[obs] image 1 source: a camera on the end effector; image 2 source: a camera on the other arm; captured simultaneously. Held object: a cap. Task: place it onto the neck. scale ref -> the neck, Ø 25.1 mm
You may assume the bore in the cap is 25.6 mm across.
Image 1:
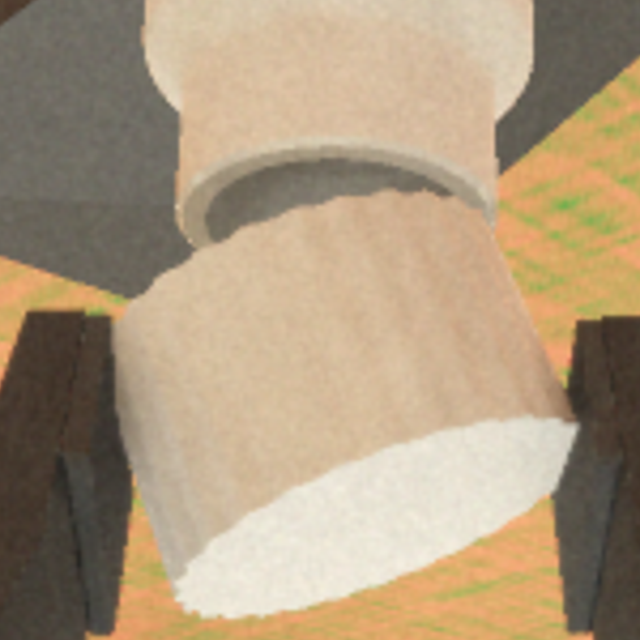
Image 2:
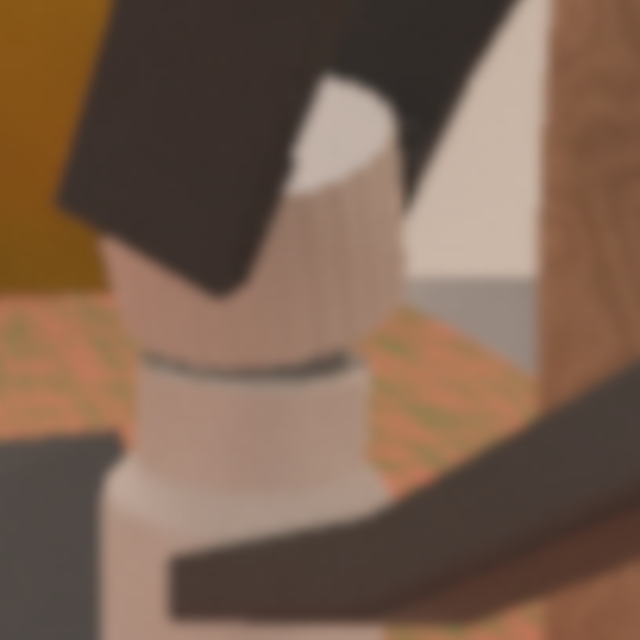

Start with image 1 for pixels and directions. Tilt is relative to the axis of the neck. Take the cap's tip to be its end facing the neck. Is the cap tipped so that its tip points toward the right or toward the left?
Its tip points toward the left.
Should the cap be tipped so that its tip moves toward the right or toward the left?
Its tip should move toward the right.
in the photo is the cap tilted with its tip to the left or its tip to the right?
left
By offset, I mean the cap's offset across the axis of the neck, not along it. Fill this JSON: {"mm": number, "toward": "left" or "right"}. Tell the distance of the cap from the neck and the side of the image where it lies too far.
{"mm": 2.7, "toward": "left"}
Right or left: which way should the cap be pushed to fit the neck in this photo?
It should be pushed to the right.
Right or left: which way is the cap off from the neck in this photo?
It's off to the left.
